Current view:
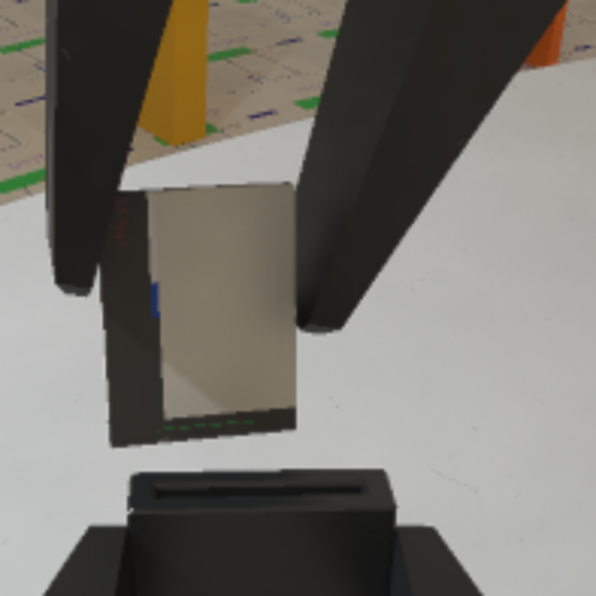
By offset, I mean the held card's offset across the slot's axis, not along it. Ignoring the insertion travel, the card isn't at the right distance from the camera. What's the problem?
It's too far from the camera.
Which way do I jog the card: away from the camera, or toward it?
toward
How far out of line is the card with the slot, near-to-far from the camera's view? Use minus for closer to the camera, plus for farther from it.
+12.6 mm
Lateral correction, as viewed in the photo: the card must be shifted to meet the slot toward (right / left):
Right
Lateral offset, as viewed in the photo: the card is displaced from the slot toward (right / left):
Left
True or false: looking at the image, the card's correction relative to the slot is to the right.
True
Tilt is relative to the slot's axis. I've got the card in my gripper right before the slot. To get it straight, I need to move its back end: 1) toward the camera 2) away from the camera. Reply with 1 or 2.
1
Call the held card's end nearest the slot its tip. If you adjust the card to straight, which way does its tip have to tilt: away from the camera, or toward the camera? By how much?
Away from the camera, 8 degrees
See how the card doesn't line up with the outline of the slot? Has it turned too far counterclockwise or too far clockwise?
counterclockwise
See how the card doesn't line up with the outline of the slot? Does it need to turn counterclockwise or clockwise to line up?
clockwise
